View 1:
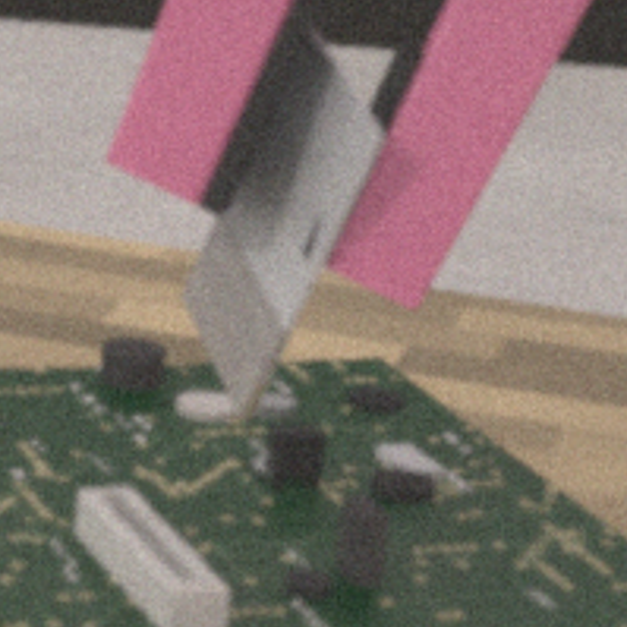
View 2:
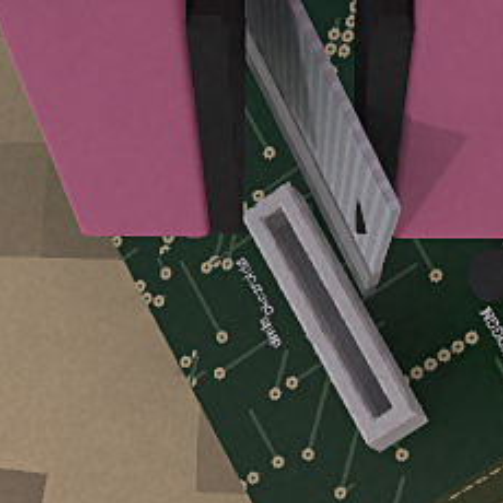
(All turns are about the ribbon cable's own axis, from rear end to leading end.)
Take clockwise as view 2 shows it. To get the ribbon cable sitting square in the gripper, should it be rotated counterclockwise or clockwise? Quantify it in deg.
27 degrees clockwise
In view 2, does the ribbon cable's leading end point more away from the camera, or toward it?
away
